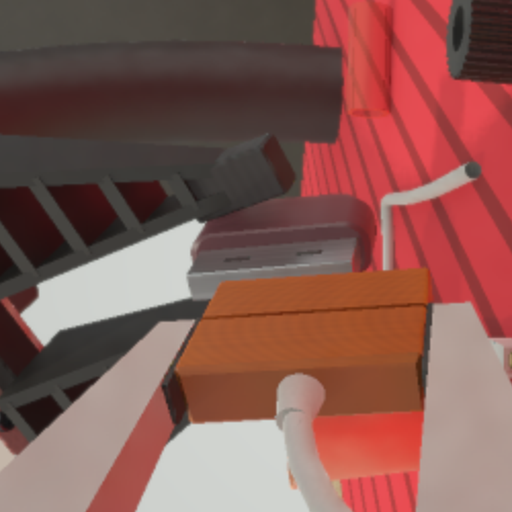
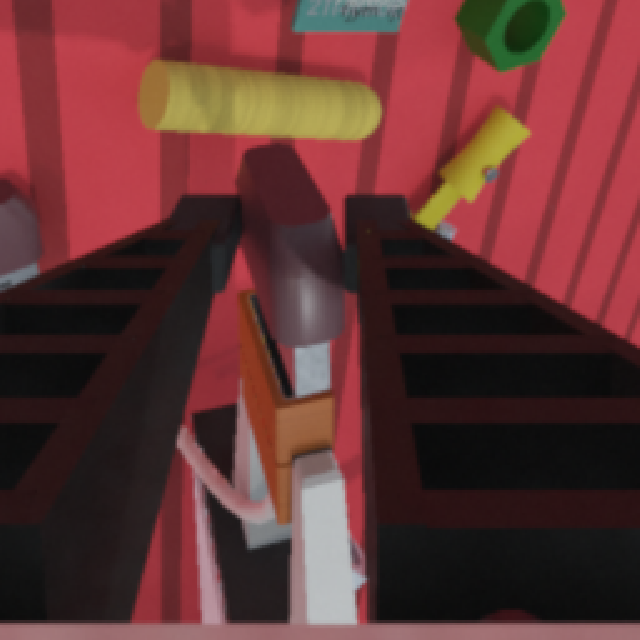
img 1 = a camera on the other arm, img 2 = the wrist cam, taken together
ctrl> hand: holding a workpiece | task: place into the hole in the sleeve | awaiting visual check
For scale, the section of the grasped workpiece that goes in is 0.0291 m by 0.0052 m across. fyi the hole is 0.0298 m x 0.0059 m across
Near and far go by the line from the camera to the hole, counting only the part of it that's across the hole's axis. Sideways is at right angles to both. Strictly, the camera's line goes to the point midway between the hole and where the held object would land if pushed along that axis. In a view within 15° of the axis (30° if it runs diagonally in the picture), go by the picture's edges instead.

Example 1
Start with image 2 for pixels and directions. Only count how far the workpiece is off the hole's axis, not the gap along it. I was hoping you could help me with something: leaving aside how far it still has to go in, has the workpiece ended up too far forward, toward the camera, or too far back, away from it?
forward

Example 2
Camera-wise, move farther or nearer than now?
Farther

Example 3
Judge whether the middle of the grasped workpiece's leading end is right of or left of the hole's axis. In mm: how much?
right, 1.5 mm

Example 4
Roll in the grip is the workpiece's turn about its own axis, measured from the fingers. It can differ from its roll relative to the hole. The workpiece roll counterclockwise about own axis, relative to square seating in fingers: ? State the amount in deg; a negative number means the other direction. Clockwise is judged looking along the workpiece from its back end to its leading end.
18

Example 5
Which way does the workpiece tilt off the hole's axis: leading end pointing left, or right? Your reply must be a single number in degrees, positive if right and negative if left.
1

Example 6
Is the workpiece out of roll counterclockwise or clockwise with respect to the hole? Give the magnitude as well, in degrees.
0°

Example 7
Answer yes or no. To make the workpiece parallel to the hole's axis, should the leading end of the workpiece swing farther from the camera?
no

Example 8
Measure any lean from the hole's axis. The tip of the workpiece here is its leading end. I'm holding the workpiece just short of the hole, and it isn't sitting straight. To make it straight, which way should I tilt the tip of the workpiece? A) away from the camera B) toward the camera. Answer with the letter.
B
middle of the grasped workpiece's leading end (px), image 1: [271, 281]
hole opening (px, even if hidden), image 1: [328, 301]
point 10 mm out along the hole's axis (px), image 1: [336, 270]
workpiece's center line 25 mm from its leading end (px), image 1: [294, 222]
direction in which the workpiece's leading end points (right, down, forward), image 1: [-0.01, 0.44, -0.90]
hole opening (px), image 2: [281, 338]
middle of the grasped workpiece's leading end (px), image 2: [289, 330]
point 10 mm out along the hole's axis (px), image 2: [280, 289]
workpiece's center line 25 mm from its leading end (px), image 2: [284, 193]
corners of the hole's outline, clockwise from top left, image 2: [248, 295], [278, 289], [320, 390], [285, 398]
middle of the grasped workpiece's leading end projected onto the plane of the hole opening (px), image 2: [290, 383]
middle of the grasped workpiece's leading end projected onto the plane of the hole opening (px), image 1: [258, 312]

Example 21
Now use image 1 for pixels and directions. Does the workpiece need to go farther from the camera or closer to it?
Closer to the camera, by 6.3 mm.
